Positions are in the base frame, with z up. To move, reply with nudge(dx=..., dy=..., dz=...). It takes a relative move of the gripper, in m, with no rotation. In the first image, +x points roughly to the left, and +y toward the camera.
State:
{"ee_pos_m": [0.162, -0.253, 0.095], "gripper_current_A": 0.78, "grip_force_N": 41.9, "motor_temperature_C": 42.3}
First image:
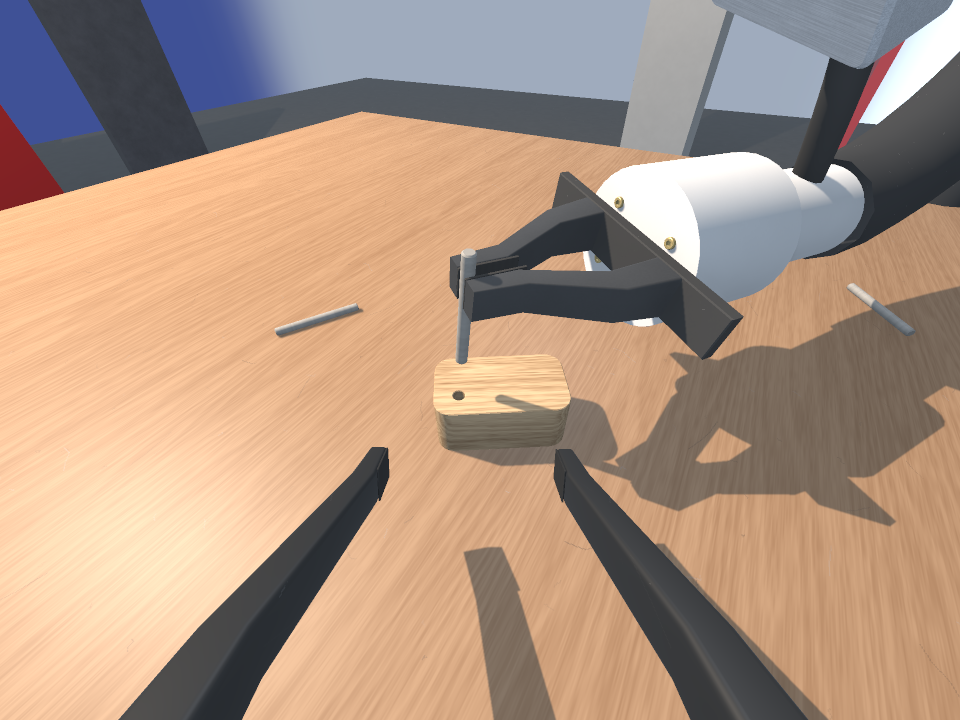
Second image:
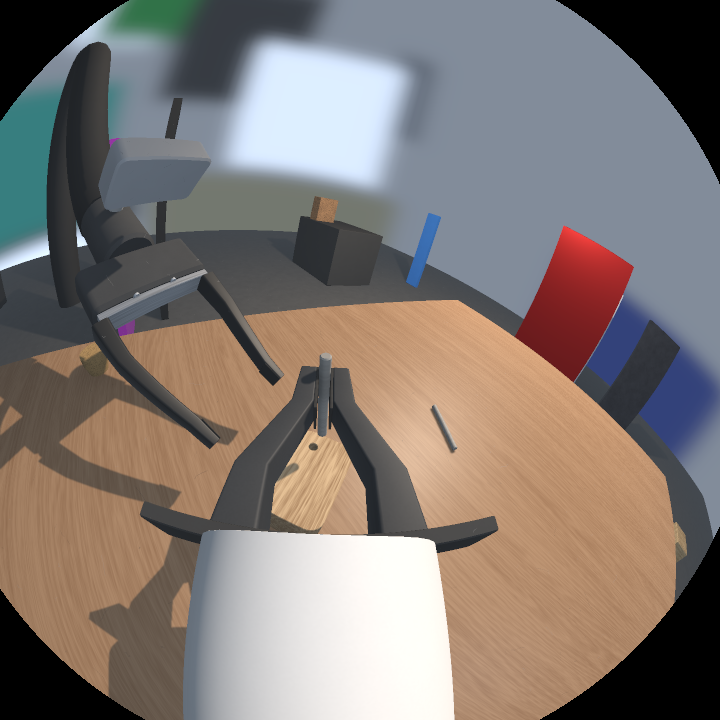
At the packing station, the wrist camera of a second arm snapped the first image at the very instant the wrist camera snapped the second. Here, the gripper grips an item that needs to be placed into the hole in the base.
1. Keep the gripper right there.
nudge(dx=0.000, dy=0.000, dz=0.000)
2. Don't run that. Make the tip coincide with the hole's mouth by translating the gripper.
nudge(dx=0.002, dy=0.004, dz=-0.020)
